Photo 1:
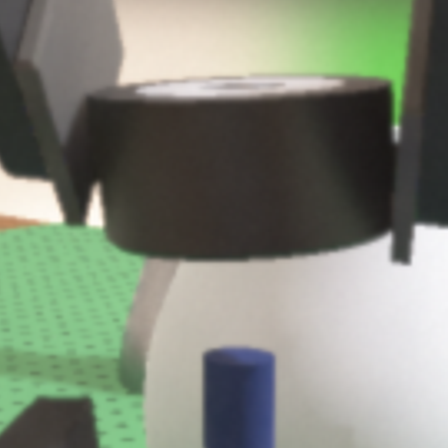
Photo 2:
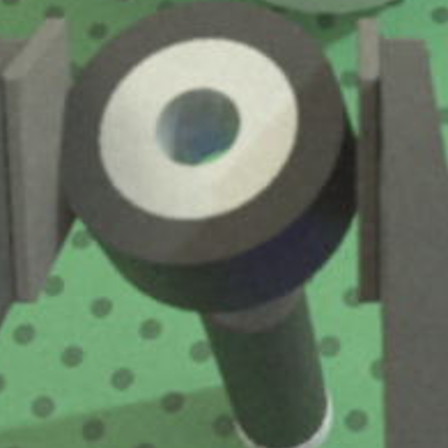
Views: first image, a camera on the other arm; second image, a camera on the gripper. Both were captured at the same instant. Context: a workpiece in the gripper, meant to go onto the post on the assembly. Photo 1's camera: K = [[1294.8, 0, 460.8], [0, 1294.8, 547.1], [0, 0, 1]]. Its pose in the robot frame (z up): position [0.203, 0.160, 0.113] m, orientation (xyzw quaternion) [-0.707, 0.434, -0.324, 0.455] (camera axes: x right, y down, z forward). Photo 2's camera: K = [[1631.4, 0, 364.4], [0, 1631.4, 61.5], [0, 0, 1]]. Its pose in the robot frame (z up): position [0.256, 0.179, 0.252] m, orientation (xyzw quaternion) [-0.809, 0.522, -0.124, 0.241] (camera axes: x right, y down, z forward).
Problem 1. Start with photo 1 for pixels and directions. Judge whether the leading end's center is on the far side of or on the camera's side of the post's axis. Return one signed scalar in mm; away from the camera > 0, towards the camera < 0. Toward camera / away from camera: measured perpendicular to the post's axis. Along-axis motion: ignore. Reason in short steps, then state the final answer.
Photo 1: leading end at (254, 233), post at (238, 355)
Photo 2: leading end at (228, 186), post at (224, 202)
Let g be the gap along the axis, d the offset away from photo 1's camera, and s the offset to the right in photo 1
s ≈ 1.7 mm
In photo 1 it looks 12.7 mm out along the axis: 0.97 g + 0.24 d = 12.7
In photo 2 it looks 1.6 mm out along the axis: 0.46 g + 0.88 d - 0.13 s = 1.6
Solving: g = 14.4 mm, d = -5.5 mm
Answer: -5.5
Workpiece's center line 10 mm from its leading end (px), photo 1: (245, 134)
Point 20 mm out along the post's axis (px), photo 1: (238, 171)
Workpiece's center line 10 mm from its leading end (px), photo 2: (207, 146)
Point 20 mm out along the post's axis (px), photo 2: (201, 121)
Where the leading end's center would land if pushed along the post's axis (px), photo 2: (243, 242)
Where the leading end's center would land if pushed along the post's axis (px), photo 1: (254, 368)
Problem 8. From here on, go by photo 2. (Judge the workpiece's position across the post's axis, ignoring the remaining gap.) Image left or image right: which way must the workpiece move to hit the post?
Image left
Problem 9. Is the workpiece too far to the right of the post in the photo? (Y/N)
Y
